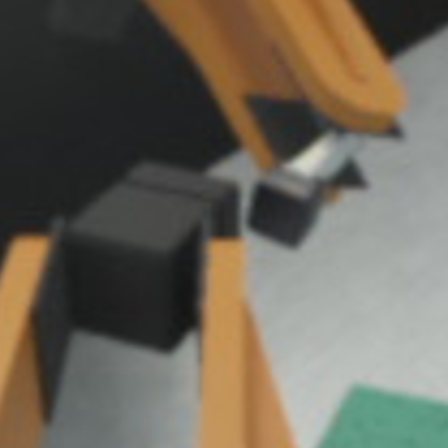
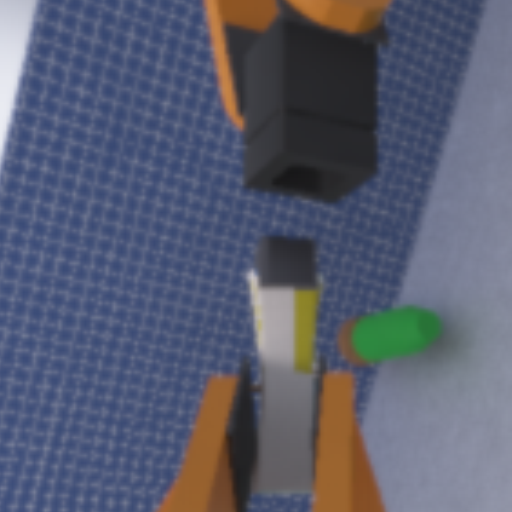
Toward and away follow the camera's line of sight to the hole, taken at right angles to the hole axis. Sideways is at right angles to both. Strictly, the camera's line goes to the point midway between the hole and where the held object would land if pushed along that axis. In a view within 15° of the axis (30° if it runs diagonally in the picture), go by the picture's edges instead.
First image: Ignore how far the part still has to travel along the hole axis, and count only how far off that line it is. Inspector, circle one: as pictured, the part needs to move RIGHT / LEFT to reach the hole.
Left
